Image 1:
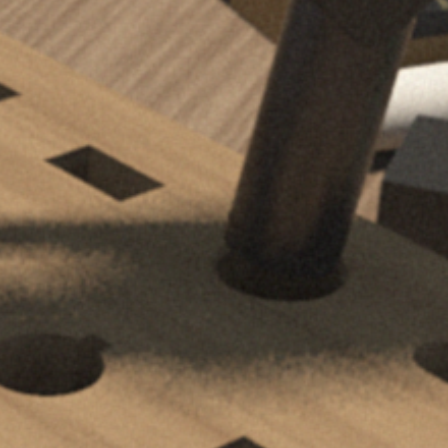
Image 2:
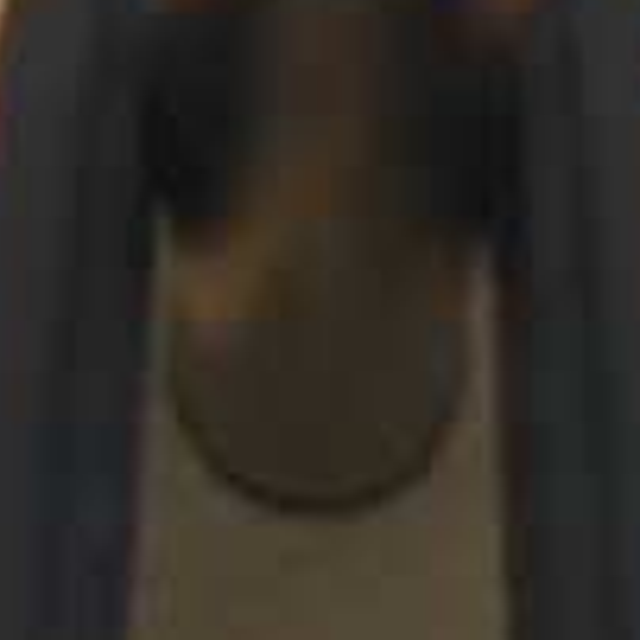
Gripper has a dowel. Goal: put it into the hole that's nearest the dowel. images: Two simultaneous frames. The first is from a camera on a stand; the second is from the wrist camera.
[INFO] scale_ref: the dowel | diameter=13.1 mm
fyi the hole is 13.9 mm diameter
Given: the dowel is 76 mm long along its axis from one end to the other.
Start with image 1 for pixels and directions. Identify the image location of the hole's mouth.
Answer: (279, 267)
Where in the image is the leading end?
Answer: (281, 248)
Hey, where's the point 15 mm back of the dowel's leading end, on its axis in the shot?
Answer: (318, 124)
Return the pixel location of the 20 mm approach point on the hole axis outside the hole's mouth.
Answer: (297, 100)
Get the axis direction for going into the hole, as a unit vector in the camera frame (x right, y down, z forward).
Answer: [-0.06, 0.88, 0.48]
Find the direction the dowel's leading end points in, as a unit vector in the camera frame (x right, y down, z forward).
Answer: [-0.23, 0.87, 0.43]
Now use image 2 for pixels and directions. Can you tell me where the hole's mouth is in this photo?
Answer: (315, 360)
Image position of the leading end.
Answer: (315, 358)
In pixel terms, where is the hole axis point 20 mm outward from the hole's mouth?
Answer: (319, 339)
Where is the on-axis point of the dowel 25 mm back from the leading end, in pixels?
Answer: (323, 219)
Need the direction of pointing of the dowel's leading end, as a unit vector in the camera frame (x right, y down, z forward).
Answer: [0.03, 0.43, 0.90]
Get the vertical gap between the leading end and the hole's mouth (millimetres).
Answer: 2.4 mm
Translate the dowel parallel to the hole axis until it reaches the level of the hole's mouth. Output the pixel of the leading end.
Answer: (315, 360)
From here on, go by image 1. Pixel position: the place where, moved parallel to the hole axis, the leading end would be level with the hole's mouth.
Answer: (279, 267)
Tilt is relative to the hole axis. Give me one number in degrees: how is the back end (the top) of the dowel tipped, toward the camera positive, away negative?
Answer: -3.3°
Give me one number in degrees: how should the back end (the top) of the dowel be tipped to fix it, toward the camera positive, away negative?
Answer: +3.3°
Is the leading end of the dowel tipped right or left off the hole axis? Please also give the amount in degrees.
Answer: Left, 9.5°
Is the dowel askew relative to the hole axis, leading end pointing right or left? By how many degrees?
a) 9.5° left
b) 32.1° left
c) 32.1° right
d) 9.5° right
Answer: a
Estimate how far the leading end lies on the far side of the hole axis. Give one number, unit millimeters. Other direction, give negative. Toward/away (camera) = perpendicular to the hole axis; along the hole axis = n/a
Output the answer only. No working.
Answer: 0.0
